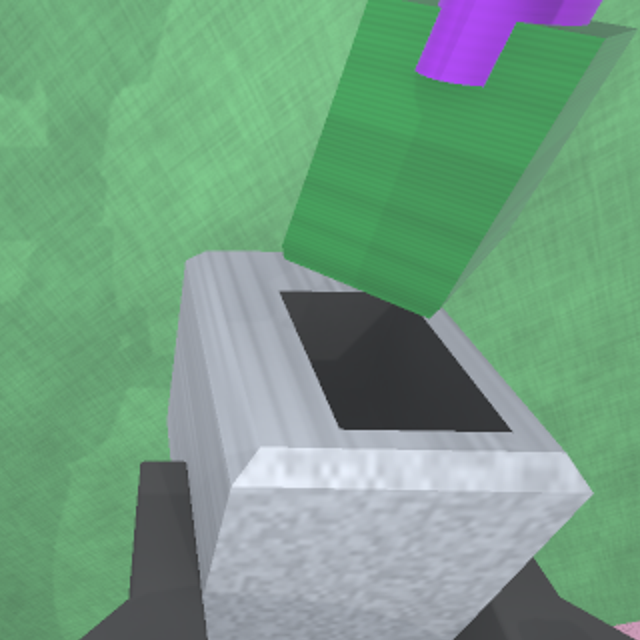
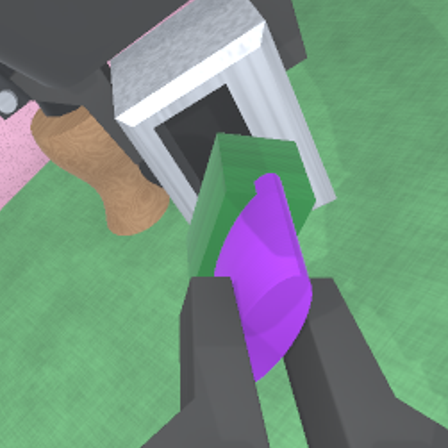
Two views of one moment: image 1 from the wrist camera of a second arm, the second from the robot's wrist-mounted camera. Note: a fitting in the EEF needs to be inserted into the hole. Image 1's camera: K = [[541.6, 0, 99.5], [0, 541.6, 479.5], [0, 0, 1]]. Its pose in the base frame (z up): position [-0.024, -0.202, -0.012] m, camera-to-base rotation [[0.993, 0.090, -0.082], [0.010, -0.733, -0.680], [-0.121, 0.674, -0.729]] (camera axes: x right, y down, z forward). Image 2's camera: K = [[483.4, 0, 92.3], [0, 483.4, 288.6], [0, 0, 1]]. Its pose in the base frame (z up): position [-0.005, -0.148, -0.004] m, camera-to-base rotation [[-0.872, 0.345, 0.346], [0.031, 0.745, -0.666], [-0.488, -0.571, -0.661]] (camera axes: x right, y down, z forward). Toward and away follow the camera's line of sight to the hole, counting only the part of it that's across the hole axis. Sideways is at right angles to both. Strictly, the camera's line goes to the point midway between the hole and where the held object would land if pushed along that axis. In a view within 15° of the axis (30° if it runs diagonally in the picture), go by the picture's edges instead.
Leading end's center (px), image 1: (398, 251)
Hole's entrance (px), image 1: (377, 350)
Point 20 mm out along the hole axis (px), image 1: (475, 117)
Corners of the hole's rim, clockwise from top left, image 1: (278, 291), (404, 292), (513, 432), (339, 429)
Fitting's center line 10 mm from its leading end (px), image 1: (461, 125)
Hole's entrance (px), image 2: (217, 157)
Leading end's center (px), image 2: (234, 190)
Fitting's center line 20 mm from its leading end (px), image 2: (248, 267)
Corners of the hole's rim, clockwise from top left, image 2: (153, 128), (226, 83), (275, 183), (210, 216)
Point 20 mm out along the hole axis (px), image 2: (239, 219)
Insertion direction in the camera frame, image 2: [-0.01, -0.72, 0.70]
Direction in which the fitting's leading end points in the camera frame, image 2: [0.08, -0.75, 0.66]
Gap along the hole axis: 9 mm
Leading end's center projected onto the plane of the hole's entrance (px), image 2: (225, 164)
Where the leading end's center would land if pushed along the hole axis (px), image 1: (363, 337)
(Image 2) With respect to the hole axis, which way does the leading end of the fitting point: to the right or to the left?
Right
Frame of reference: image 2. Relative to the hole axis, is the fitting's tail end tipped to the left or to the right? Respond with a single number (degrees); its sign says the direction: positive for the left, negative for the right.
+6
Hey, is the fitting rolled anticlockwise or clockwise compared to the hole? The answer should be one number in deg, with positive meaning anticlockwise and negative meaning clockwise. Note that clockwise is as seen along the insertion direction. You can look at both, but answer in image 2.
-39
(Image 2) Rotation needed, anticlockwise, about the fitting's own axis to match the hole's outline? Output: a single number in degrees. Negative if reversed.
+39
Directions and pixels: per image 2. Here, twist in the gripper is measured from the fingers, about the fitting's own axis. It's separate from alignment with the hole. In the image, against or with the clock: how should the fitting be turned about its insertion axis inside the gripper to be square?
against the clock
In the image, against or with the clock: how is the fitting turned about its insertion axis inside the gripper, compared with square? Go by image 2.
with the clock
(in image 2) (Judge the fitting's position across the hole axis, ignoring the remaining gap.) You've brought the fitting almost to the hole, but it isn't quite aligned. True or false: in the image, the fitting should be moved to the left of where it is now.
True
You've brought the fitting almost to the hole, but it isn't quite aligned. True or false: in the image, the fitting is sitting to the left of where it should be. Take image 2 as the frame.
False
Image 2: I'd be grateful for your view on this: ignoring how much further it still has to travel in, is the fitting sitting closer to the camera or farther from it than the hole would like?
farther
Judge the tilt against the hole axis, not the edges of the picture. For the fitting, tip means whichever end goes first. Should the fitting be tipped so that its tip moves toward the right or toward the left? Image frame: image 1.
Its tip should move toward the right.
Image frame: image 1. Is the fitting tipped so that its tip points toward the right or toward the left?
Its tip points toward the left.
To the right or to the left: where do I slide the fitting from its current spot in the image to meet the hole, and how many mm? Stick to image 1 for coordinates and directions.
To the right, 2 mm
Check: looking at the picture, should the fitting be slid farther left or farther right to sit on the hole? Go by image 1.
Farther right
